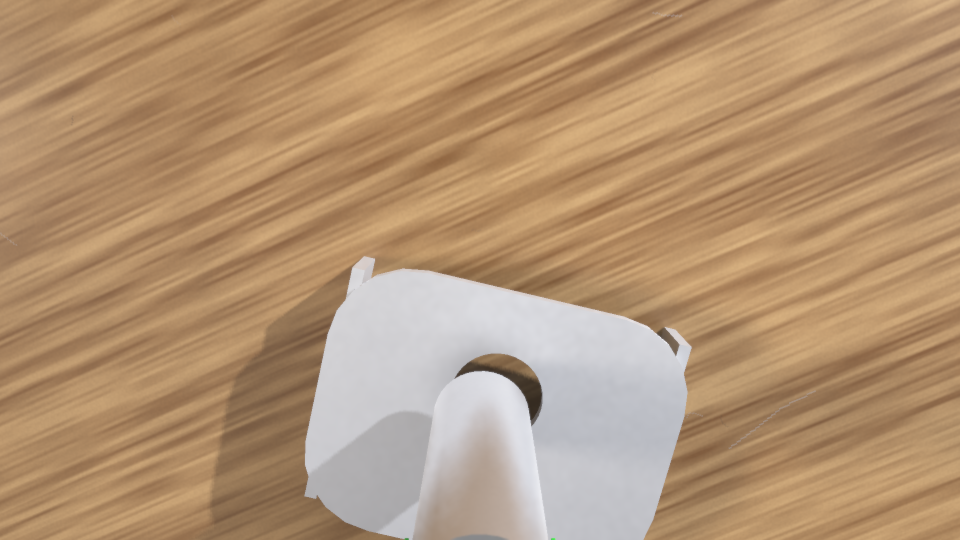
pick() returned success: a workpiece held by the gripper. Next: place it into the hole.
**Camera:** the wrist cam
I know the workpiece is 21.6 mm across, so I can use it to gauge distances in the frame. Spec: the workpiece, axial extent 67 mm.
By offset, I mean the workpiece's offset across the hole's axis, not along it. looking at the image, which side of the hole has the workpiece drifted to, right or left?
left
